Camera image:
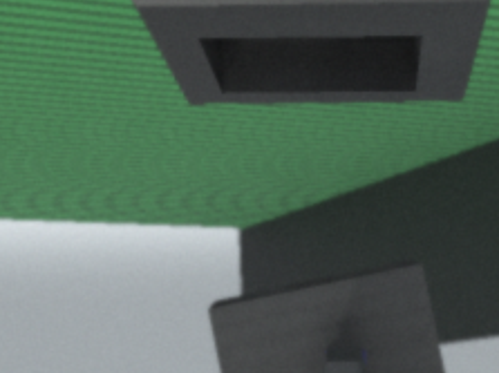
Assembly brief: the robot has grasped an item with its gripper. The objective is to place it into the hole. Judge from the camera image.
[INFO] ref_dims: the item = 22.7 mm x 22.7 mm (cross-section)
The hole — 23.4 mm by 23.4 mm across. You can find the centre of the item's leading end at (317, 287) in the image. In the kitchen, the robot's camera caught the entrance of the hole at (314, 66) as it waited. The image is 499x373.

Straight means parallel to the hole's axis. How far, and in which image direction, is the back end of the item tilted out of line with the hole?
12° to the right
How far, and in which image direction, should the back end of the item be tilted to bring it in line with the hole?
12° to the left
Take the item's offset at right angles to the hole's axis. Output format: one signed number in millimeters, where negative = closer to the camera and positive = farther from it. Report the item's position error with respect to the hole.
1.9
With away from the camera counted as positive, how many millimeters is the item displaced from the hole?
1.9 mm
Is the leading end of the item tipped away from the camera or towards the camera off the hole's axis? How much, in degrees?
1° towards
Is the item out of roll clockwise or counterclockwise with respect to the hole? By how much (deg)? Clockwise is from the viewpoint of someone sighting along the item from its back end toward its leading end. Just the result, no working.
1° counterclockwise
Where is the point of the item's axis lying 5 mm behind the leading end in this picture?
(327, 331)
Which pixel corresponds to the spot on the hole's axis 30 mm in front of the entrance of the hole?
(315, 332)
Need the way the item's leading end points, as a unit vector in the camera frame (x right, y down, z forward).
[-0.20, -0.97, 0.10]
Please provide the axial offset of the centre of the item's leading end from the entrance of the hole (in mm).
24.8
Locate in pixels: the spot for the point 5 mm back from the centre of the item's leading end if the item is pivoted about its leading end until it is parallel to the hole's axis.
(318, 331)
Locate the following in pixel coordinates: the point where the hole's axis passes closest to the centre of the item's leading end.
(315, 285)
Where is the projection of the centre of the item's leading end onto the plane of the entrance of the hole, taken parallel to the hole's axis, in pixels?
(317, 71)
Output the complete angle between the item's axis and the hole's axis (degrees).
12
